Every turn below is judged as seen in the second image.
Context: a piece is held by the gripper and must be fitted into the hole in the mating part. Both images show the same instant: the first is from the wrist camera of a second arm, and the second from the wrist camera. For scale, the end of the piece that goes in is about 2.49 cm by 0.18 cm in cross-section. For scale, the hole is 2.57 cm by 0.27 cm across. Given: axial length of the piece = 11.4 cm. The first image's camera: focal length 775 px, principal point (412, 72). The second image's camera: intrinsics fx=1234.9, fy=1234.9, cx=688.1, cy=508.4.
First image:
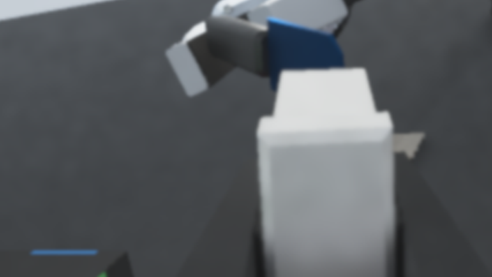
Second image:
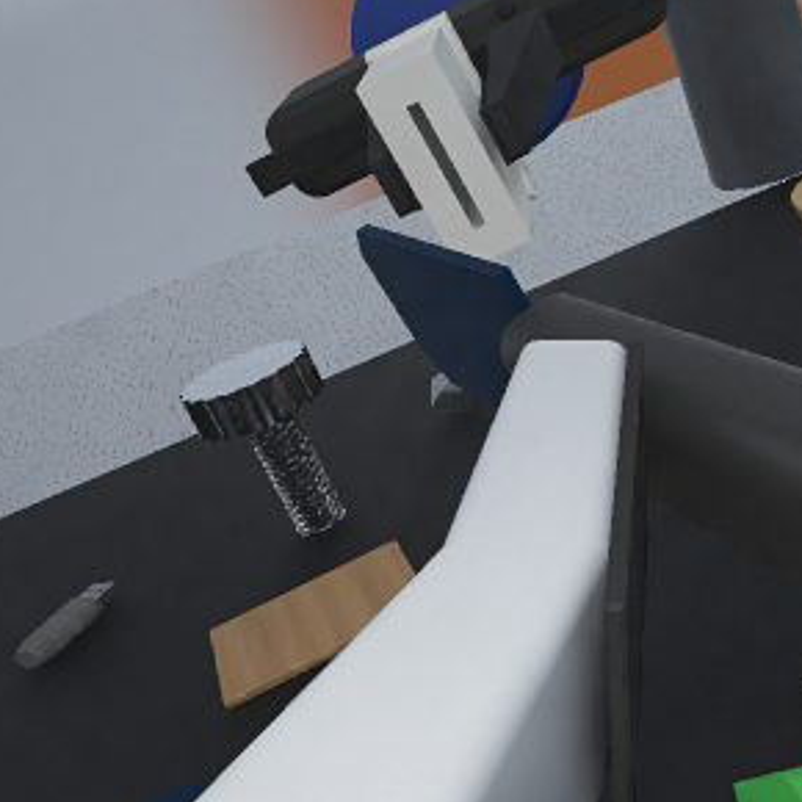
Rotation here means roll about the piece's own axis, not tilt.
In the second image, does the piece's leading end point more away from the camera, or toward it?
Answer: away

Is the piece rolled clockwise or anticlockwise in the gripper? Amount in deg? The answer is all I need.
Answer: anticlockwise, 28°
